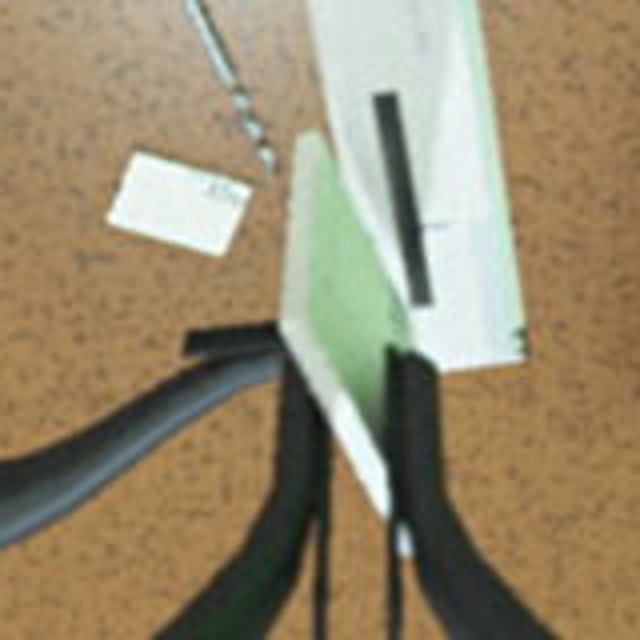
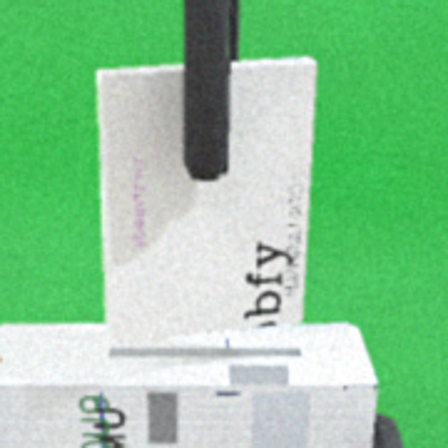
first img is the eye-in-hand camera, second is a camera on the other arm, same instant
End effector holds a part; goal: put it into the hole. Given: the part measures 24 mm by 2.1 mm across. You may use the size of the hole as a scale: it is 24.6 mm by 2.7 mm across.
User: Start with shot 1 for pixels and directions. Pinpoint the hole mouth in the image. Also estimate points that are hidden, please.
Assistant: (404, 204)
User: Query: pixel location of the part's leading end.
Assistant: (359, 235)
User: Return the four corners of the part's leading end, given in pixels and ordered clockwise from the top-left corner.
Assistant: (296, 135), (317, 127), (418, 329), (398, 337)
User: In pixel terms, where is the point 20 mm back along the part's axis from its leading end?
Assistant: (357, 355)
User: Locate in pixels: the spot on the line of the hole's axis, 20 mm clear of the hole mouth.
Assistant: (408, 316)
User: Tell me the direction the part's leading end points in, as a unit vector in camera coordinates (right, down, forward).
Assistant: [0.01, -0.46, 0.89]
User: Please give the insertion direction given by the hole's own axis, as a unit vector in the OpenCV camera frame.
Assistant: [0.01, -0.46, 0.89]
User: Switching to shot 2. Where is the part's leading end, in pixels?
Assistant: (204, 330)
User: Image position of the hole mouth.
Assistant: (205, 352)
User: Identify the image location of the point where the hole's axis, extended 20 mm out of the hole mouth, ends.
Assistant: (206, 202)
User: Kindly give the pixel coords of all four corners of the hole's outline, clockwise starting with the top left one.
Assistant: (109, 347), (300, 347), (302, 356), (108, 356)
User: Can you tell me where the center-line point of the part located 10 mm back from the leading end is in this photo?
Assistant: (205, 254)
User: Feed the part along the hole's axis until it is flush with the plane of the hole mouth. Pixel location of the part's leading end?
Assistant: (204, 368)
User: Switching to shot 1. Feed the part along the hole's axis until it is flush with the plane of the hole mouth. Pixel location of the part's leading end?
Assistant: (359, 208)
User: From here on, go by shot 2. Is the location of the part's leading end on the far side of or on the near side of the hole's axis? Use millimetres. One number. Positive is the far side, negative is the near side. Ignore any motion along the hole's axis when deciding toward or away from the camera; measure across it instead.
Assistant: -4
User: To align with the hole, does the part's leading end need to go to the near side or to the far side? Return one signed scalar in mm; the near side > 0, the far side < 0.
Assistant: -4
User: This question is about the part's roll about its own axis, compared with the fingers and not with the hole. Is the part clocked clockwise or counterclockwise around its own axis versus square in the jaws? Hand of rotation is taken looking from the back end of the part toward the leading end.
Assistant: Counterclockwise
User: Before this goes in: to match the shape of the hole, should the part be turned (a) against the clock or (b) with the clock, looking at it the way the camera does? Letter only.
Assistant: b
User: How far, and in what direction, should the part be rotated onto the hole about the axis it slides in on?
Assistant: 13.9 degrees clockwise
